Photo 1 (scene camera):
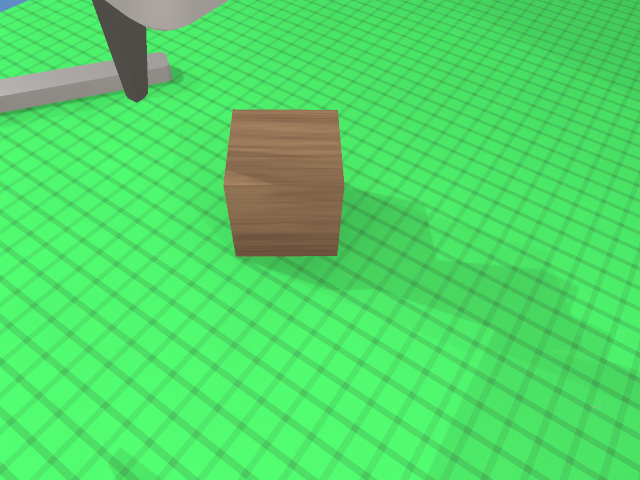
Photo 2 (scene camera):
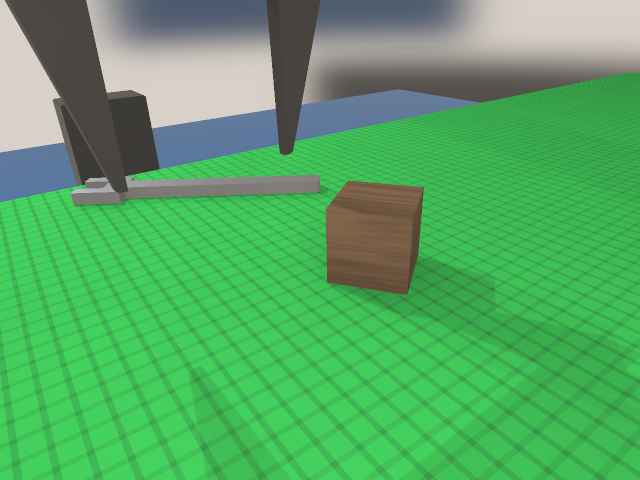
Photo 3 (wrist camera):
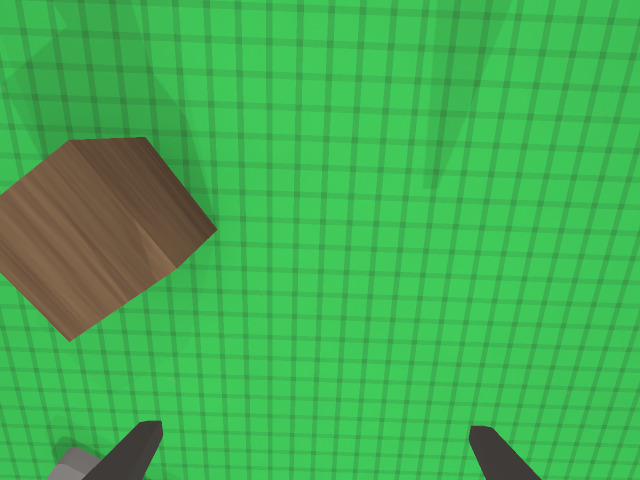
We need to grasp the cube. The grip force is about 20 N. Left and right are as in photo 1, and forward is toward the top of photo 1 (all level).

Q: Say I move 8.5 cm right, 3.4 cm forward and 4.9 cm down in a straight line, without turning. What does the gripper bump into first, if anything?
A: The cube
